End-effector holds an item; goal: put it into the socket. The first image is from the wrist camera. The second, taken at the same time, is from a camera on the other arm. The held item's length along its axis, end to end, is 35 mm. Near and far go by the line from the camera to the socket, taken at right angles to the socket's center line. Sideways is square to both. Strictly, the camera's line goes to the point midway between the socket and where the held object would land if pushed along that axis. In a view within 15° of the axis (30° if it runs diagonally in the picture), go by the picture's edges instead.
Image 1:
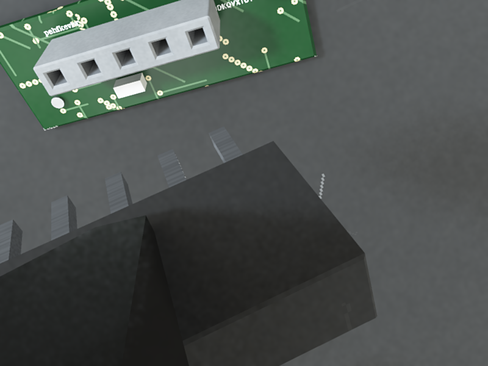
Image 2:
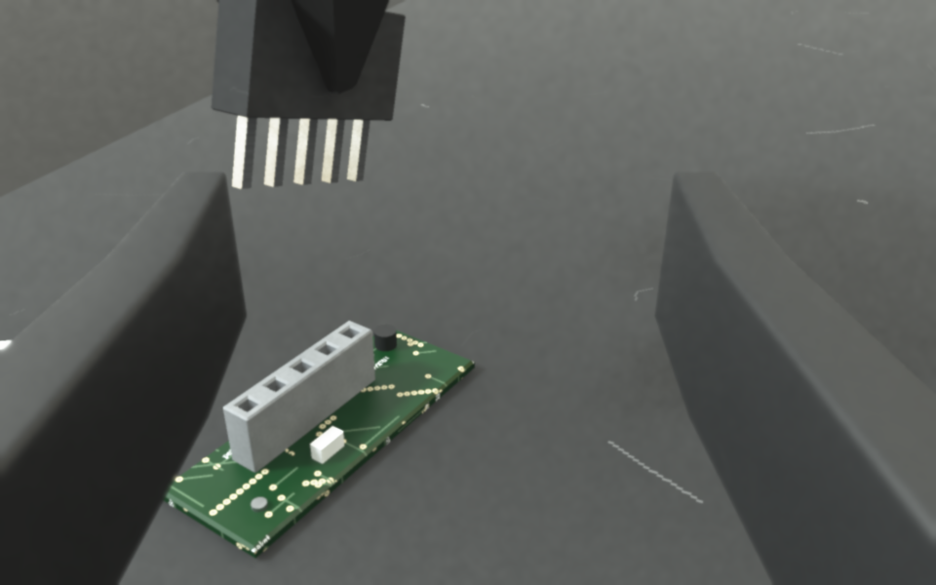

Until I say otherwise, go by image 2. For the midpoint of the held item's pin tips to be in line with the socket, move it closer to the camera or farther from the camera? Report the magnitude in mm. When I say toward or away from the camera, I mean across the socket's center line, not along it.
4 mm closer
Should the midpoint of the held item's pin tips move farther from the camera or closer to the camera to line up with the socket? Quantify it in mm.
4 mm closer
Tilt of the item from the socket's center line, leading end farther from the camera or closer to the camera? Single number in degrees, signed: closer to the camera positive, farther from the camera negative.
14.1
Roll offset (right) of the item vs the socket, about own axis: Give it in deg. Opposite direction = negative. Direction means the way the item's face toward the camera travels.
0.0
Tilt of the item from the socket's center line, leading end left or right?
left
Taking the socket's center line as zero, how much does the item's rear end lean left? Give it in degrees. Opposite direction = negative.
-11.6
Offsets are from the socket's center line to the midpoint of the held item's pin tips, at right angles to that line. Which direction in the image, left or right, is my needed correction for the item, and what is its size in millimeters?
Left, 4 mm
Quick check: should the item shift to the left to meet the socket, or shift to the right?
It should shift to the left.
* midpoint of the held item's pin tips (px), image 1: (116, 181)
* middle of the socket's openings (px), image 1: (125, 58)
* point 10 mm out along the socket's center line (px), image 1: (117, 82)
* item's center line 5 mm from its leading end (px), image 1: (120, 200)
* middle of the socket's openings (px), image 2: (302, 365)
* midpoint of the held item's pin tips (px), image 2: (302, 183)
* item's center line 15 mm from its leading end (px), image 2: (310, 106)
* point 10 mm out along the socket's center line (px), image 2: (297, 327)
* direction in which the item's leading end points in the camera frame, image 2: [-0.15, 0.95, 0.26]
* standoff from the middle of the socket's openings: 41 mm
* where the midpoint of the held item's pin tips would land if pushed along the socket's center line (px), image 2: (320, 353)
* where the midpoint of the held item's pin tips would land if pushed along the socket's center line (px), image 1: (150, 53)
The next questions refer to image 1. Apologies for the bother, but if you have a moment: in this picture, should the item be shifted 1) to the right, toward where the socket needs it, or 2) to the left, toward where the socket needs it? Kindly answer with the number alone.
2
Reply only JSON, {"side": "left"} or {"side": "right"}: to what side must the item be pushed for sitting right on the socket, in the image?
{"side": "left"}
